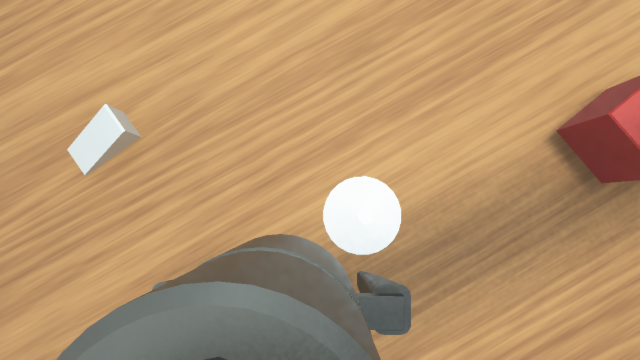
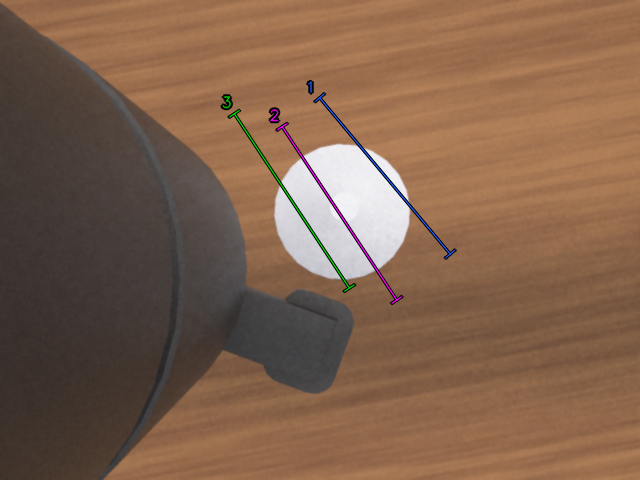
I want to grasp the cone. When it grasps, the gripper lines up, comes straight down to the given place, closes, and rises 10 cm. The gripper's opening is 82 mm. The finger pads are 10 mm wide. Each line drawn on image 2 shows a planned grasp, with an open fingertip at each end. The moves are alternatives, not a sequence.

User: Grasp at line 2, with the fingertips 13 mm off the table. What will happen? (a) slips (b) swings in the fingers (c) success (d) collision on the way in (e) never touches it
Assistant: a

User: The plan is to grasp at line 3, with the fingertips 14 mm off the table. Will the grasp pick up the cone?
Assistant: No.
